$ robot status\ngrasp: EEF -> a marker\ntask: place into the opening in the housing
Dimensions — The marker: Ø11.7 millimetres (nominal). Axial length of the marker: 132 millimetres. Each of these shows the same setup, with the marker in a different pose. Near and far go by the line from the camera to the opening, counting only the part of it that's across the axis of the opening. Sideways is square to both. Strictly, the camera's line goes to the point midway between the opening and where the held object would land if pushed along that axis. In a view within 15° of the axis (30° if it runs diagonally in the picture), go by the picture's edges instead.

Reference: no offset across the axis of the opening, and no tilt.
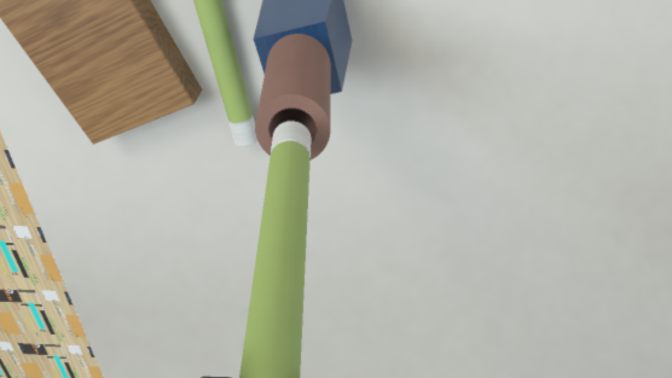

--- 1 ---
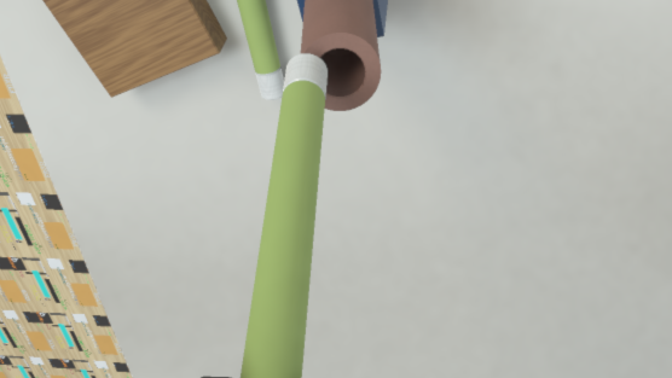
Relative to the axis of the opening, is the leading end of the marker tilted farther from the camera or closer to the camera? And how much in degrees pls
Closer, 10 deg
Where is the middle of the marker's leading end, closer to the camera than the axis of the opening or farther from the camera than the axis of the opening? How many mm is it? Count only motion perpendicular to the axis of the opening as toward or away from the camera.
Closer, 2 mm
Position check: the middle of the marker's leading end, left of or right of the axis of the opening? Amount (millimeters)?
Left, 9 mm
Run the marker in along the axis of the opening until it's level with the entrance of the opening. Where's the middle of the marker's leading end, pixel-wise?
(307, 66)
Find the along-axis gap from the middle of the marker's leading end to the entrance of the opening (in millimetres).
2 mm

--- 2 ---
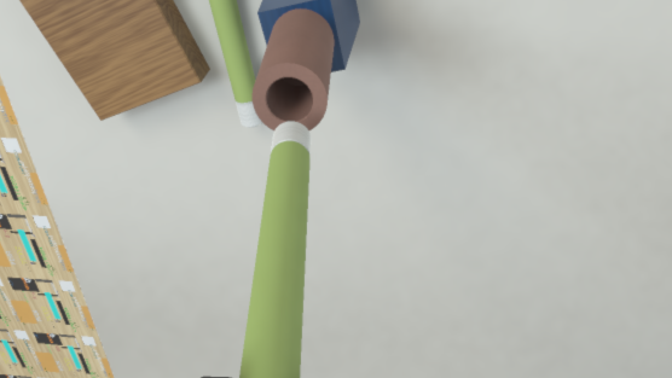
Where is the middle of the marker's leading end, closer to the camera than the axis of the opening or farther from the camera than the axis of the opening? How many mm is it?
Farther, 7 mm
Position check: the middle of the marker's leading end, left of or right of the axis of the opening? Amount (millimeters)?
Right, 3 mm
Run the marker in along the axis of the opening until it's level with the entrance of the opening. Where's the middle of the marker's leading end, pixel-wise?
(294, 122)
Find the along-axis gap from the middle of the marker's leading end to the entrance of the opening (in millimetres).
10 mm

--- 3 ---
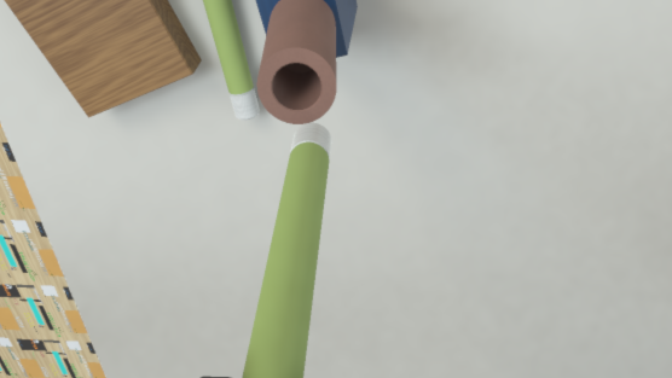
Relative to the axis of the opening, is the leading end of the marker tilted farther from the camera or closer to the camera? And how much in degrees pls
0 deg
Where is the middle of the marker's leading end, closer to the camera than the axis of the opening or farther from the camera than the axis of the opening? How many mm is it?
Farther, 15 mm
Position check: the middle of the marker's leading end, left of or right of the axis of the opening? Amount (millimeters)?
Right, 6 mm
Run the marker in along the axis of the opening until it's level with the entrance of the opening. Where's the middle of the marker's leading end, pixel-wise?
(313, 134)
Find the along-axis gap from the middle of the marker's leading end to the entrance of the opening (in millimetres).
3 mm

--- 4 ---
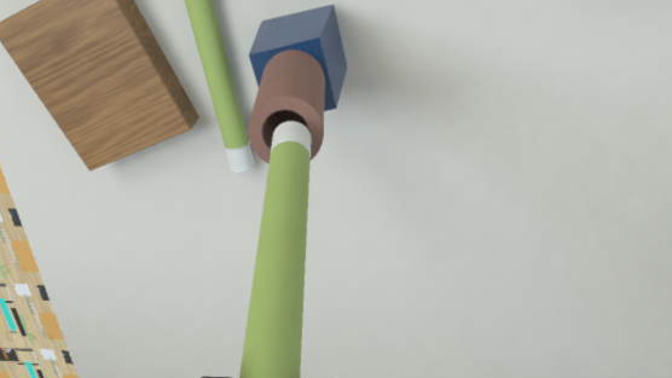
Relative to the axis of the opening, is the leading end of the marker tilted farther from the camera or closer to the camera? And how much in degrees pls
Closer, 6 deg
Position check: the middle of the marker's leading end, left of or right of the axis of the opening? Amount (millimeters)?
Right, 2 mm
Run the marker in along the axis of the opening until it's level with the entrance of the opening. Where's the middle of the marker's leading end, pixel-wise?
(292, 133)
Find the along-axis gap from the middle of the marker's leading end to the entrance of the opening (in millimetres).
3 mm

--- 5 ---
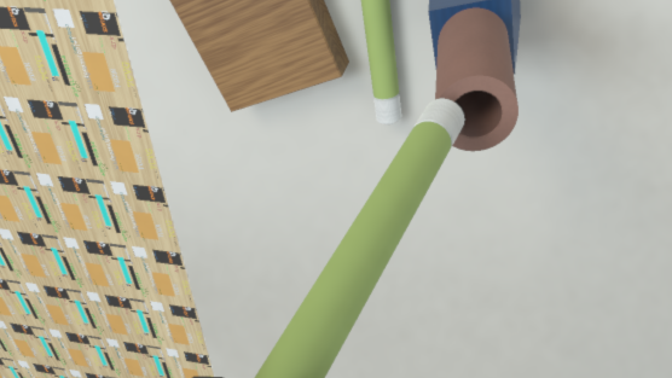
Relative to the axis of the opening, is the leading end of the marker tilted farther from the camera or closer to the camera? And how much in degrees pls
Closer, 2 deg
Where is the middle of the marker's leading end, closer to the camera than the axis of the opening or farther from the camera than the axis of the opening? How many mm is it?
Closer, 2 mm
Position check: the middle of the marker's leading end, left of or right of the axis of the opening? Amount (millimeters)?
Left, 9 mm
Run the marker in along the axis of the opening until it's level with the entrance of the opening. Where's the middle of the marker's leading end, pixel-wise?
(445, 110)
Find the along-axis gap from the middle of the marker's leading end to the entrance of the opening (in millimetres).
3 mm

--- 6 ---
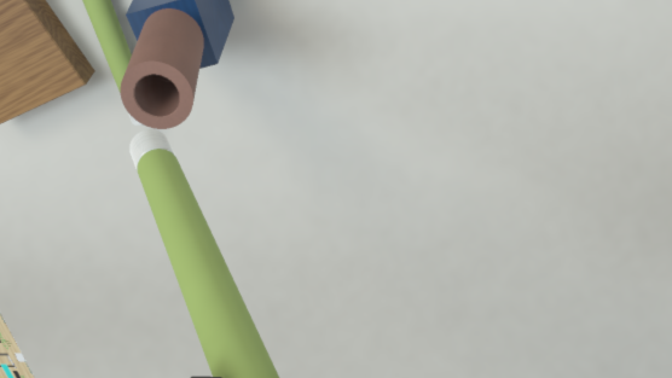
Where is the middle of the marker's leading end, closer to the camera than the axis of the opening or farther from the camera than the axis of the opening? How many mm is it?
Farther, 1 mm
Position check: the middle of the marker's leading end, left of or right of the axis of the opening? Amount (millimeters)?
Right, 2 mm
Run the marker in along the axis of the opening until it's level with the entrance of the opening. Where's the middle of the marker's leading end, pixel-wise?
(161, 101)
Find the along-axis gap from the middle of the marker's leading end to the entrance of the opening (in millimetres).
31 mm

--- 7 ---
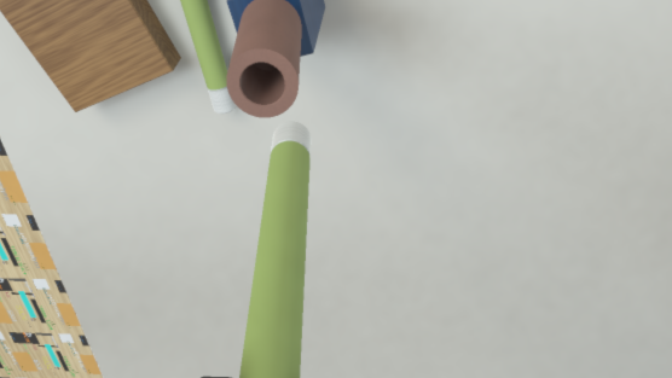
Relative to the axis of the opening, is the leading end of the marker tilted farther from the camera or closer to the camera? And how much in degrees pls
Farther, 1 deg
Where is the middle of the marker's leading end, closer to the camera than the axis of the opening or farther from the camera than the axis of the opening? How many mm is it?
Farther, 5 mm
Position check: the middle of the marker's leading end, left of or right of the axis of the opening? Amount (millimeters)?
Right, 11 mm
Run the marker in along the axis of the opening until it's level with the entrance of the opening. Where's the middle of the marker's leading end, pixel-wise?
(294, 103)
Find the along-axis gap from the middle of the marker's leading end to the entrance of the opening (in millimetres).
23 mm
